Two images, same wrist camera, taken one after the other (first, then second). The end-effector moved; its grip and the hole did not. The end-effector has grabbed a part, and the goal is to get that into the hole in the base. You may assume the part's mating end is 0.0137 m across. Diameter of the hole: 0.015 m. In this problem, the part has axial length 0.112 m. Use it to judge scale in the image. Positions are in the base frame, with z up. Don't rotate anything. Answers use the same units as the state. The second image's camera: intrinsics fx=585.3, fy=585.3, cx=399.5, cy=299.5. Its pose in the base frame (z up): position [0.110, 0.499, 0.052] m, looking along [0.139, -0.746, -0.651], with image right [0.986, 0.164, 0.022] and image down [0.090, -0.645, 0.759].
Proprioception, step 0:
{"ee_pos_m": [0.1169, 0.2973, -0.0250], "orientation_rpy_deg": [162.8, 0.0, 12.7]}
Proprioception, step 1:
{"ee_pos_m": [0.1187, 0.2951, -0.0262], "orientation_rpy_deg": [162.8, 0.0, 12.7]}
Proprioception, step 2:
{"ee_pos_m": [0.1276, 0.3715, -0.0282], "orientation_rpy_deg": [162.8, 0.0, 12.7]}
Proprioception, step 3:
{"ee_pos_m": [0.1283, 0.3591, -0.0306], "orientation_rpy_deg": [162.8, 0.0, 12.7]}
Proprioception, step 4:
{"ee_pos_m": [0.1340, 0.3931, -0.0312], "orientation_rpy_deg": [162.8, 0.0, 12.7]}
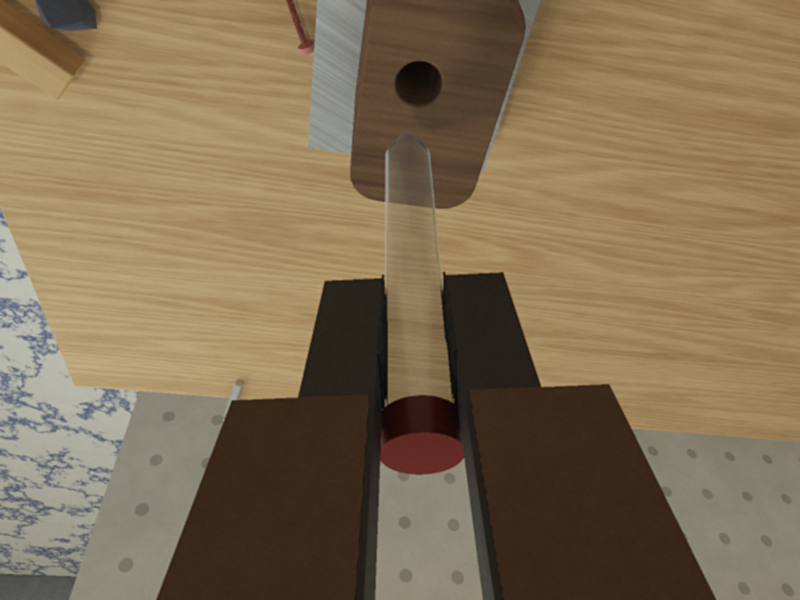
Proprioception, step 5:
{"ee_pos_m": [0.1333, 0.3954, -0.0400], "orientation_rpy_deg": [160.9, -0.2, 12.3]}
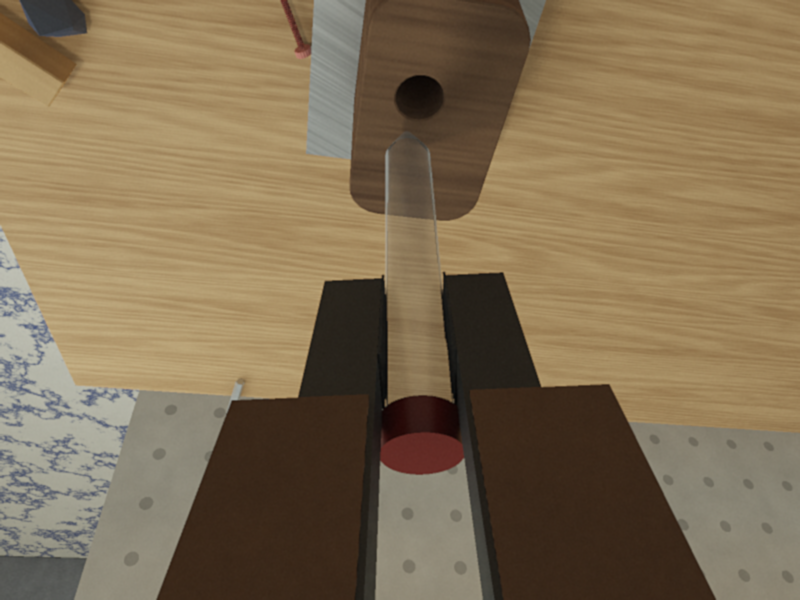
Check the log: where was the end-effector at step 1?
[0.1187, 0.2951, -0.0262]

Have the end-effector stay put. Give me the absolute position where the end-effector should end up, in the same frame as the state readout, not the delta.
[0.1333, 0.3954, -0.0400]
